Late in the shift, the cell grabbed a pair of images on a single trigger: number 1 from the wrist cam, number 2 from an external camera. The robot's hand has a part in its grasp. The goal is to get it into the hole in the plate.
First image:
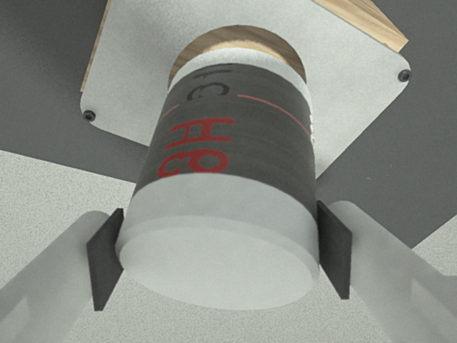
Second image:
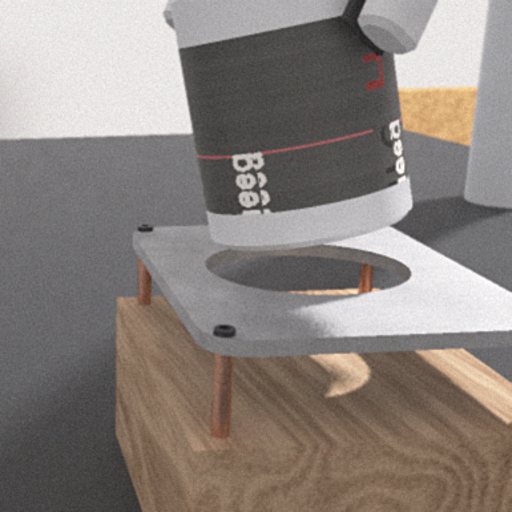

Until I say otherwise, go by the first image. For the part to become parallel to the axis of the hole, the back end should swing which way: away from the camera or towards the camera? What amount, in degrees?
6 deg towards

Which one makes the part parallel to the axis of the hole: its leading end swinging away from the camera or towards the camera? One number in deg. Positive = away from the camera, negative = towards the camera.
6

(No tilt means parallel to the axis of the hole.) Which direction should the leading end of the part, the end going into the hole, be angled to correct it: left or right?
left

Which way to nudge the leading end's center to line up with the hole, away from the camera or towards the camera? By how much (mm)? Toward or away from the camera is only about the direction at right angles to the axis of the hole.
0.5 mm away
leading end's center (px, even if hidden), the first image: (239, 108)
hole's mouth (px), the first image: (237, 94)
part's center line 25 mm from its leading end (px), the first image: (232, 152)
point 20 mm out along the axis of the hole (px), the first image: (240, 120)
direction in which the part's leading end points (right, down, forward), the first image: [0.12, -0.77, 0.62]
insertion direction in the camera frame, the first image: [-0.05, -0.69, 0.72]
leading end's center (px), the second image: (310, 226)
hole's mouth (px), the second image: (306, 266)
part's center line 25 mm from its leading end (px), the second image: (298, 144)
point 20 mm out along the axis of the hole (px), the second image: (310, 202)
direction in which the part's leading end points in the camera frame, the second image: [0.20, 0.95, 0.24]
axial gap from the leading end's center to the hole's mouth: 12.6 mm
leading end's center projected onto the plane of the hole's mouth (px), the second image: (307, 266)
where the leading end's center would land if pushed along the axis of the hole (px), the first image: (237, 93)

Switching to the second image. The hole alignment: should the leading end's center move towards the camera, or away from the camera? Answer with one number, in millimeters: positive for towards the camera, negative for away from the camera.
0.4
